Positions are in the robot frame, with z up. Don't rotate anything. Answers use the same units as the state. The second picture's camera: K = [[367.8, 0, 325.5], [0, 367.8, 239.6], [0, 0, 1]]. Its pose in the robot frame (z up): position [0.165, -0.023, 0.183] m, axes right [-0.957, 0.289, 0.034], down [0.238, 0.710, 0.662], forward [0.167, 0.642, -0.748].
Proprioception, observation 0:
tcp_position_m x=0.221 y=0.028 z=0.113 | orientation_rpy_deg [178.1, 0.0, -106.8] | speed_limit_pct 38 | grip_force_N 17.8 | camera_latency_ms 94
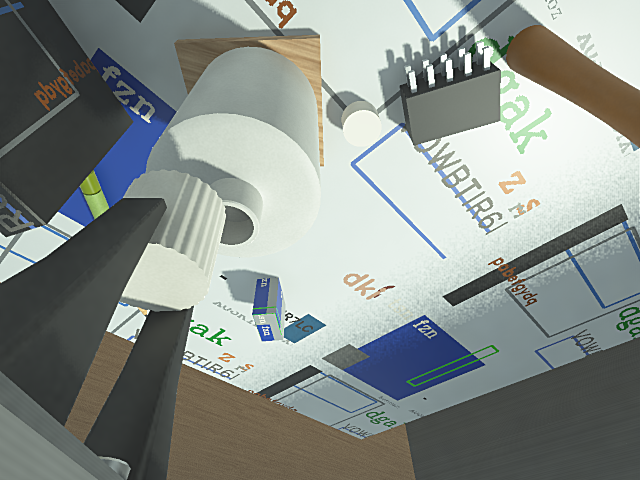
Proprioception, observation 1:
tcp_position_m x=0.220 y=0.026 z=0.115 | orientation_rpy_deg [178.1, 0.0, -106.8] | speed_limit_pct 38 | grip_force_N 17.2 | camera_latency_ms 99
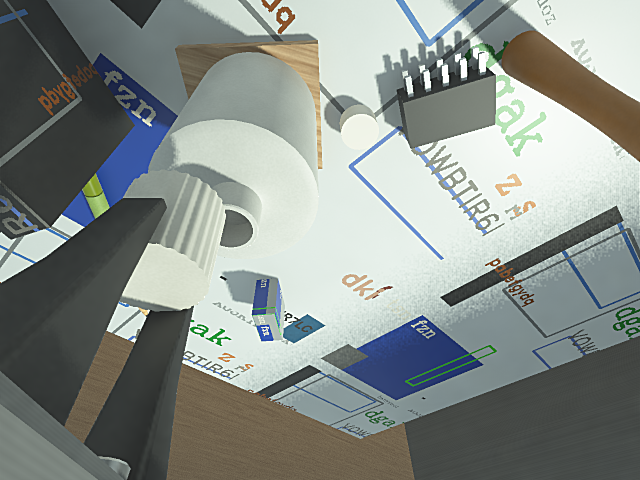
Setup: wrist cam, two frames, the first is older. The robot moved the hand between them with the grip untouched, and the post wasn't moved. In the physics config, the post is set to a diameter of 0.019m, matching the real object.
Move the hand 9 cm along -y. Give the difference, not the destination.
x=0.000 y=-0.090 z=0.000
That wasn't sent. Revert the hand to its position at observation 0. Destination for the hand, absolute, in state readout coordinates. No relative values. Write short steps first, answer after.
Now at x=0.220 y=0.026 z=0.115
Move by x=0.001 y=0.002 z=-0.002
x: 0.220 + 0.001 = 0.221
y: 0.026 + 0.002 = 0.028
z: 0.115 - 0.002 = 0.113
Answer: x=0.221 y=0.028 z=0.113
